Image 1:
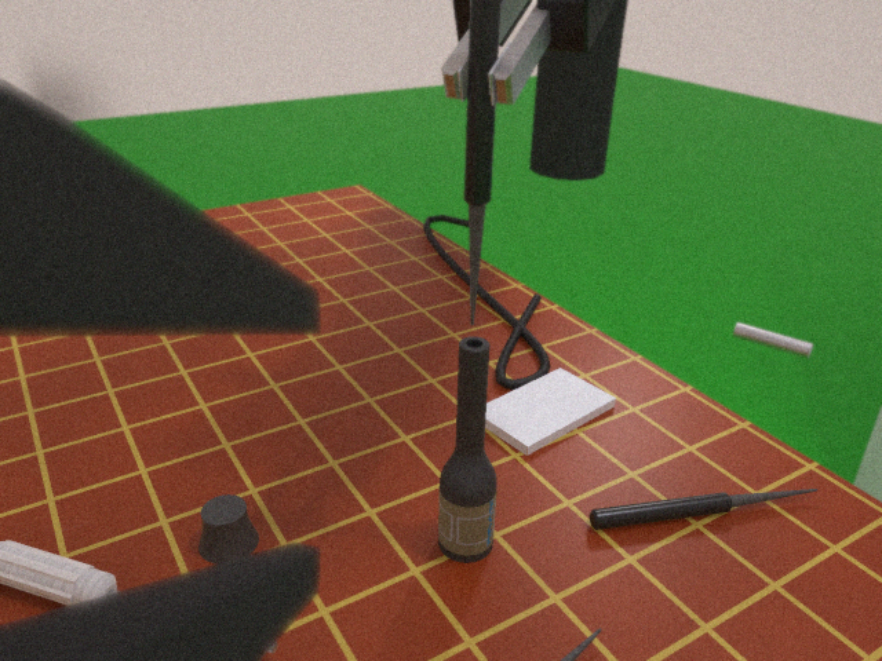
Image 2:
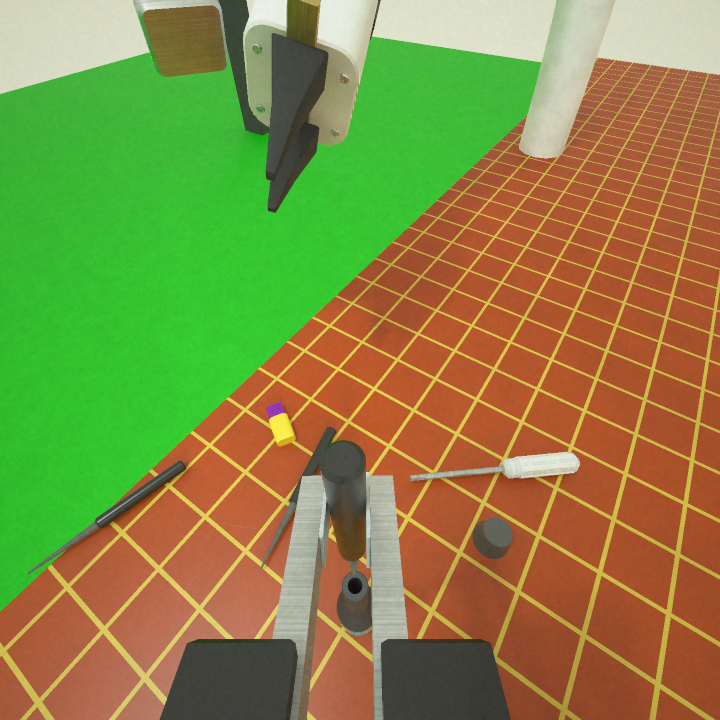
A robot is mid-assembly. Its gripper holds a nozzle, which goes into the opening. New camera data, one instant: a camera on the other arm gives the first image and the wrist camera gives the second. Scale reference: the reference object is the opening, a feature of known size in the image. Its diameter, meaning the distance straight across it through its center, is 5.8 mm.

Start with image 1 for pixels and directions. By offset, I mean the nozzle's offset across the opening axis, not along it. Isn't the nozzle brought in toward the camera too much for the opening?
Yes
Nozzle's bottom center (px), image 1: [472, 324]
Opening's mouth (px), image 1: [474, 343]
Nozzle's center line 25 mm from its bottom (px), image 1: [475, 254]
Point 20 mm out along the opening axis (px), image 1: [476, 289]
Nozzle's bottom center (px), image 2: [355, 574]
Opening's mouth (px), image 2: [355, 585]
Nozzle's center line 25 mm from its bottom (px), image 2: [353, 559]
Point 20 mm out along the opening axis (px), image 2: [353, 575]
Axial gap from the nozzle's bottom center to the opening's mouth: 8.3 mm
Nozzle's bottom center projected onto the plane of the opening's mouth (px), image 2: [355, 578]
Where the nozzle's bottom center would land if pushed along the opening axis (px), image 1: [471, 346]
